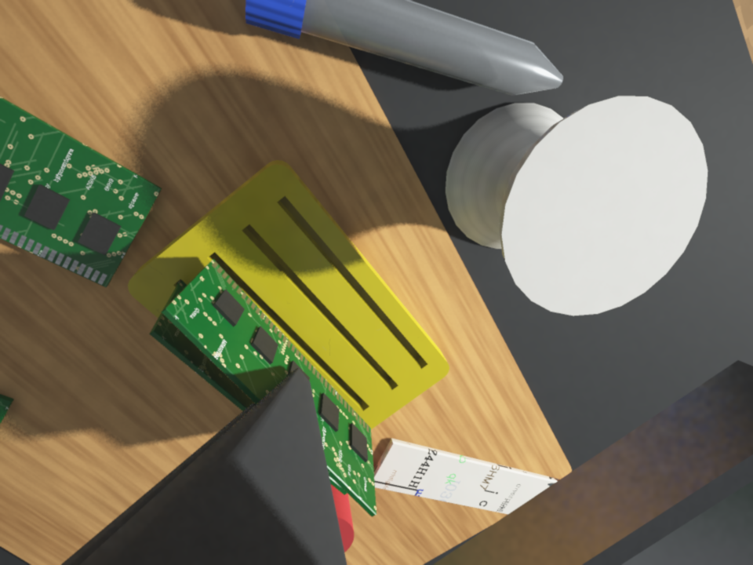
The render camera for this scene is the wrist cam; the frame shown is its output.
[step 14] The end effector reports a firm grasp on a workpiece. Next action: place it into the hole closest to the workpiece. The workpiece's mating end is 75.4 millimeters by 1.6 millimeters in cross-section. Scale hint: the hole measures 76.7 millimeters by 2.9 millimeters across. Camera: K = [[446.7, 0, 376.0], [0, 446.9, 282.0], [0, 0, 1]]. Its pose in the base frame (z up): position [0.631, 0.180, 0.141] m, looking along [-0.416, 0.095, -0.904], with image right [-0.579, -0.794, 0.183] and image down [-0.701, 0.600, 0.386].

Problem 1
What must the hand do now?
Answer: Swing the workpiece's tail end 7° right and 3° farther from the camera, pivoting on its leading end. Then guide it straight in.
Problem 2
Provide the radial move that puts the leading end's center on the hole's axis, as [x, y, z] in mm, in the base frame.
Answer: [0.0, -0.3, 0.0]
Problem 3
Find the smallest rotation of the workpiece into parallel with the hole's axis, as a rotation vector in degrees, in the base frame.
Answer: [4, -7, 0]
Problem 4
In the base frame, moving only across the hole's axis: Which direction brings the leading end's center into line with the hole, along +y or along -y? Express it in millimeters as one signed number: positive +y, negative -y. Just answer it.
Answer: 0
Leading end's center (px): [296, 351]
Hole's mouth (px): [297, 340]
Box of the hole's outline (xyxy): [208, 252, 368, 410]
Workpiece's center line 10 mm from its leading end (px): [293, 368]
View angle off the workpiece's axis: 30°
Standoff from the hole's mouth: 7 mm
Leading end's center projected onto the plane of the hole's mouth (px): [296, 340]
